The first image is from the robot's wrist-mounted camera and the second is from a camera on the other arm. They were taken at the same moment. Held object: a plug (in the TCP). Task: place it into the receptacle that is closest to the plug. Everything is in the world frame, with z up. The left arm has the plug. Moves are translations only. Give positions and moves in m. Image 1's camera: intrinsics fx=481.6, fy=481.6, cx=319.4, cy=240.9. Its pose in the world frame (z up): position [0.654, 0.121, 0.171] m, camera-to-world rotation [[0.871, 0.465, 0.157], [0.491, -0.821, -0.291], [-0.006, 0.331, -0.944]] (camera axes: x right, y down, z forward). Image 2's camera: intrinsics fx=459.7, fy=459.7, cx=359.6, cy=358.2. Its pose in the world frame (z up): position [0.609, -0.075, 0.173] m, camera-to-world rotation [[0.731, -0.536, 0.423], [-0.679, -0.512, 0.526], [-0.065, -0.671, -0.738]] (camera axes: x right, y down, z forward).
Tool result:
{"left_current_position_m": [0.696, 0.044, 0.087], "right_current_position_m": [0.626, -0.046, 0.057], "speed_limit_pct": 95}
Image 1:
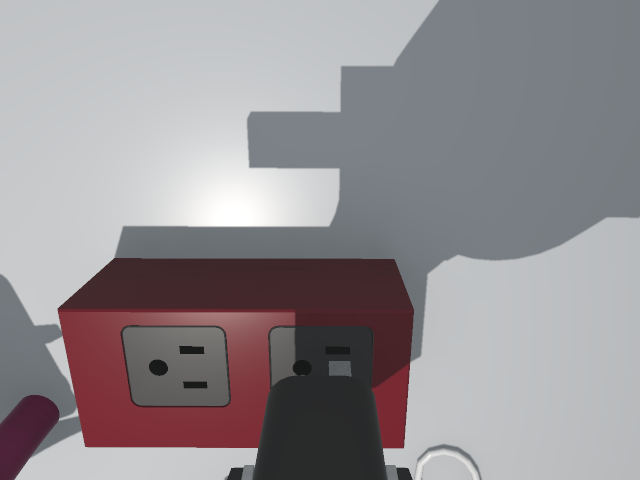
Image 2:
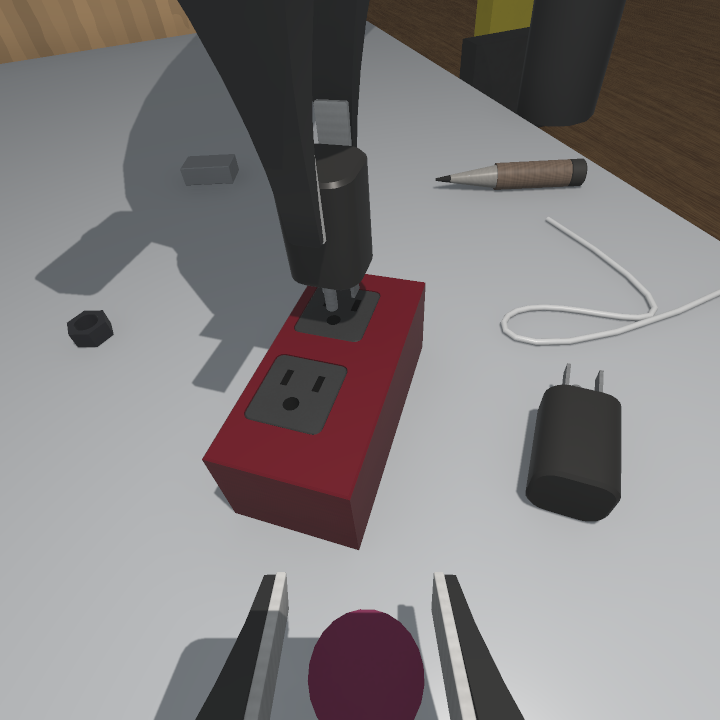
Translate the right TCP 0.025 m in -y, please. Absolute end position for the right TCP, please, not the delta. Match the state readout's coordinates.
[0.626, -0.071, 0.057]
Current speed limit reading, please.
95%
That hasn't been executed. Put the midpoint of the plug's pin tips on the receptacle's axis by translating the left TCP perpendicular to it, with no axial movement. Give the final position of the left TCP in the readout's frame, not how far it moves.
[0.696, 0.044, 0.087]
